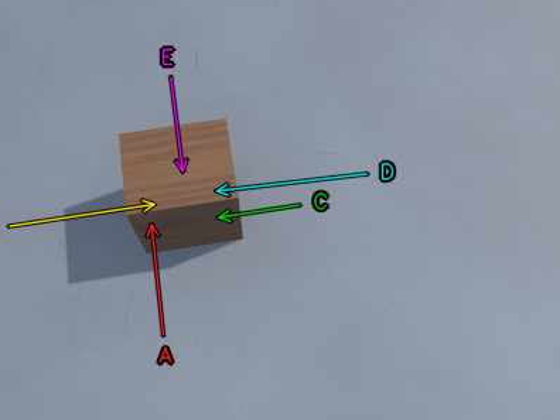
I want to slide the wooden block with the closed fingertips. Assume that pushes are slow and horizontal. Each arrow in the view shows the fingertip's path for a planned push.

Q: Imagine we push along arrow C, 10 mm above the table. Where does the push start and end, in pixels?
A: From (300, 205) to (218, 217)

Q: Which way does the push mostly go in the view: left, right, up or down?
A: left

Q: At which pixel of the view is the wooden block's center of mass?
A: (184, 189)

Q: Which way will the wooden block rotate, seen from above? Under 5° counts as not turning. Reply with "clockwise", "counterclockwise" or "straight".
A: clockwise
